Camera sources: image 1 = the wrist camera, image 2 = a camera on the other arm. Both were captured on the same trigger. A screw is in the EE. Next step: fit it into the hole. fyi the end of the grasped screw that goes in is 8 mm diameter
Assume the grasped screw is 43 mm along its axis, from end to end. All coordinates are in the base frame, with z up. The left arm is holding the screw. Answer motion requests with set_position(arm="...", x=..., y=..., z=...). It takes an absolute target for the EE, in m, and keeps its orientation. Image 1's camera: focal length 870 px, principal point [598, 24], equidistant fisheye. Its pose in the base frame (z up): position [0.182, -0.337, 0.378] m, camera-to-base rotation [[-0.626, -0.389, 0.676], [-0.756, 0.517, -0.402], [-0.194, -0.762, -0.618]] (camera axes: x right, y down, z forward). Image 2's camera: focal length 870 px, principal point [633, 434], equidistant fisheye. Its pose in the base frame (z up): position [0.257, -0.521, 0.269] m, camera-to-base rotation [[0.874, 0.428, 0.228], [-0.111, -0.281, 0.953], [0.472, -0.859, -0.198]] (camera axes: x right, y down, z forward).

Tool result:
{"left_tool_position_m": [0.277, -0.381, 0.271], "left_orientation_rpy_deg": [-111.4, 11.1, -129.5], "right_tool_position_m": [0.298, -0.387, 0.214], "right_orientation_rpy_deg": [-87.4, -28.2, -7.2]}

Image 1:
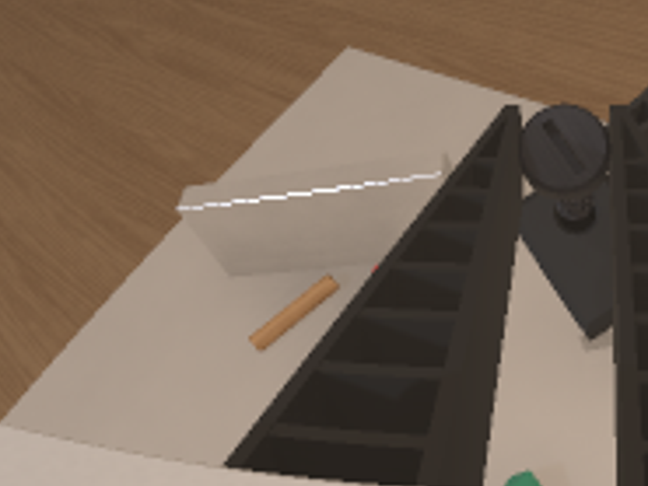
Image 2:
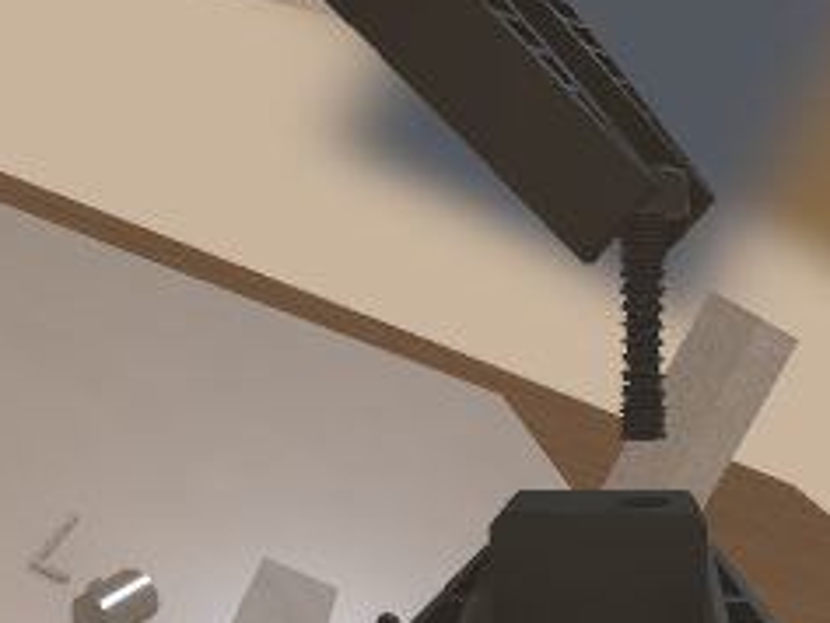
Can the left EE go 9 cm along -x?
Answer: set_position(arm="left", x=0.187, y=-0.381, z=0.271)
